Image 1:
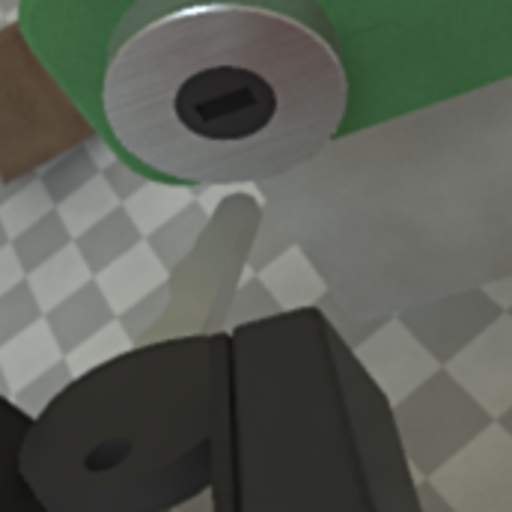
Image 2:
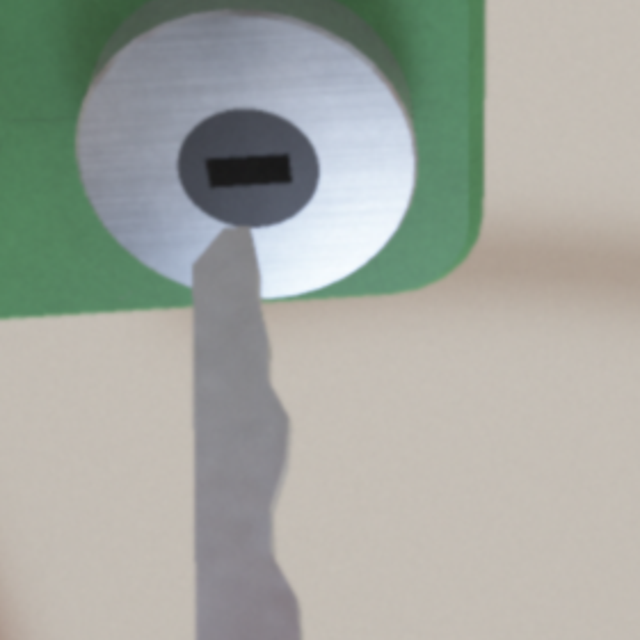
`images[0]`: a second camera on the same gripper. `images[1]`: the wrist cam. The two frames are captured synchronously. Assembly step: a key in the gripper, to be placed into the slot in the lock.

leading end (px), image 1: (236, 203)
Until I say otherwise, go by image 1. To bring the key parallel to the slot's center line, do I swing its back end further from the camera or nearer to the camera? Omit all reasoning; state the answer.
further
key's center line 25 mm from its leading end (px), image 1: (186, 316)
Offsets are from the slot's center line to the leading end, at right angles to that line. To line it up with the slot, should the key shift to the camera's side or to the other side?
the camera's side
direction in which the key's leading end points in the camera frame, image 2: [-0.09, -0.91, 0.40]
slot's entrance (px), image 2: (249, 170)
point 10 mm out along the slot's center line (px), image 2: (242, 235)
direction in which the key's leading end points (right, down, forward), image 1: [0.14, -0.26, 0.95]
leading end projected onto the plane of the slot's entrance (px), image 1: (233, 120)
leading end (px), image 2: (238, 234)
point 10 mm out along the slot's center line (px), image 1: (226, 162)
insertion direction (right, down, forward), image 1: [-0.06, -0.63, 0.77]
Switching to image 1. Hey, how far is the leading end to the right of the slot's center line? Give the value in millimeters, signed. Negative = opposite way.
0.9
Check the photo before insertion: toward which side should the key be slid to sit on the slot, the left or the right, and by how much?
The left, 0.9 mm
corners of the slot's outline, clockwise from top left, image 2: (204, 158), (289, 153), (292, 182), (209, 187)
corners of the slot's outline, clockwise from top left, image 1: (192, 106), (247, 86), (258, 103), (204, 122)
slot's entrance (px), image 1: (225, 104)
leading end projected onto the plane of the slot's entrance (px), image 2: (248, 142)
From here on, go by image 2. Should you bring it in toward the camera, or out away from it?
Out away from it
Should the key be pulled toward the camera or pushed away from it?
pushed
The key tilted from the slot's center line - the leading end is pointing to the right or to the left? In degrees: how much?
left, 7°
